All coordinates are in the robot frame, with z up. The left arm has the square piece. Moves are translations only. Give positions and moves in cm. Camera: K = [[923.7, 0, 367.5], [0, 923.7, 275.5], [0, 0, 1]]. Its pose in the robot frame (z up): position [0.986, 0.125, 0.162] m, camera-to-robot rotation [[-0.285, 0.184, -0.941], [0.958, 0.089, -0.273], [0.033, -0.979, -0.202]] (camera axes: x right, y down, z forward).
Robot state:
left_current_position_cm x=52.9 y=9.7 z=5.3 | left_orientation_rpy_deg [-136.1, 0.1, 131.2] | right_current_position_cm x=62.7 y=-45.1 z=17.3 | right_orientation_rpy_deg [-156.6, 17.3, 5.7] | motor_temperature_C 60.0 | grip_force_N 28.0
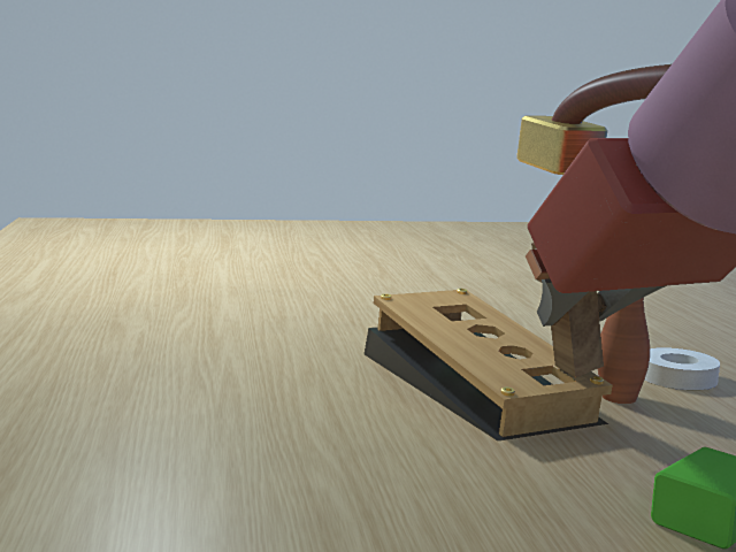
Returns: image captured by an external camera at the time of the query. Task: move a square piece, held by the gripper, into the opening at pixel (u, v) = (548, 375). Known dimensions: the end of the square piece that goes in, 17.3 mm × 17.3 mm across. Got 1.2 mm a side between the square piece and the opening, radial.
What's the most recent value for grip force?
28.0 N

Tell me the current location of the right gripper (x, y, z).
x=62.7 y=-45.1 z=17.3
